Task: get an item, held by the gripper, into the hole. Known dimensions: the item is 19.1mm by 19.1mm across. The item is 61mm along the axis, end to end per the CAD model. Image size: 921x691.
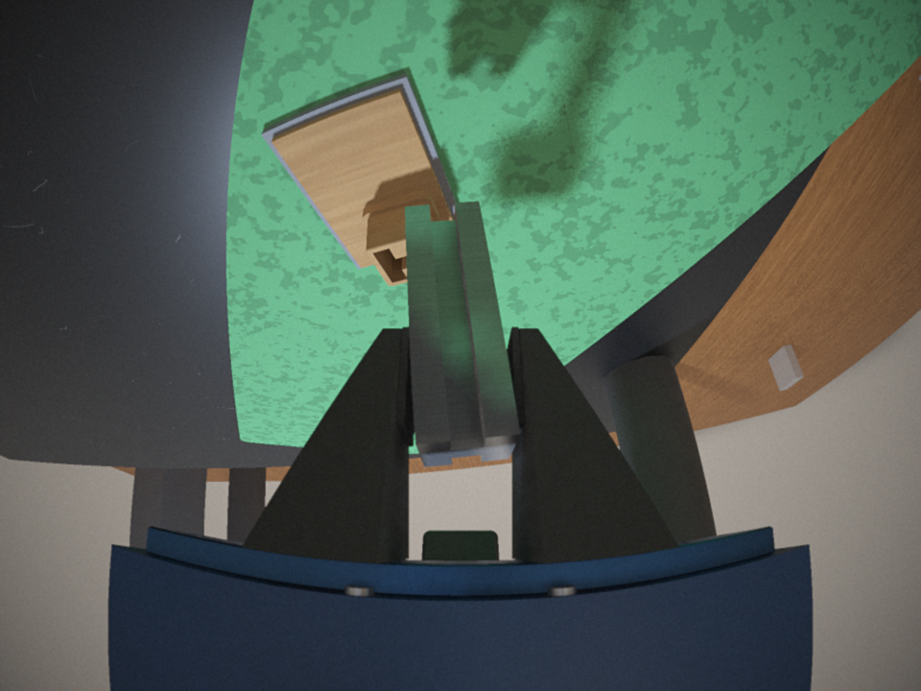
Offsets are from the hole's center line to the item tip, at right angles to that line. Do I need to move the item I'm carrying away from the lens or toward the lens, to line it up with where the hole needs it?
I need to move it away from the lens.

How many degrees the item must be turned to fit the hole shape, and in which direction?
14° counterclockwise

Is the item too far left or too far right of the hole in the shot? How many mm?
Right, 12.1 mm
